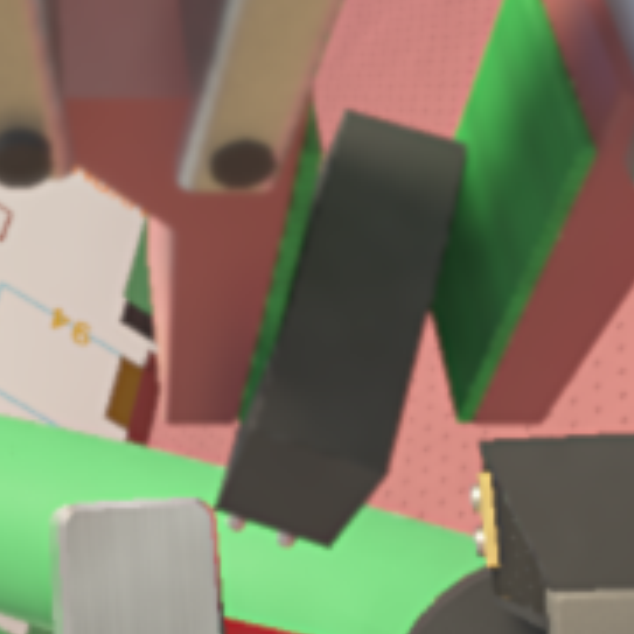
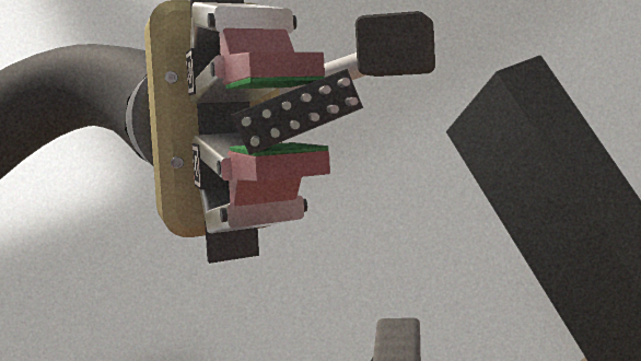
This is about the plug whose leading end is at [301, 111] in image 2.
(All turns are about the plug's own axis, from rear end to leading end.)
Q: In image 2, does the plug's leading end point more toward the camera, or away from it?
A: toward

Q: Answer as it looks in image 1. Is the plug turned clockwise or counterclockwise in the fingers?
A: clockwise

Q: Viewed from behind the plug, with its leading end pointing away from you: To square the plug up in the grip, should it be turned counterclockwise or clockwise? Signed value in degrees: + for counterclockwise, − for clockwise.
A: 19.6
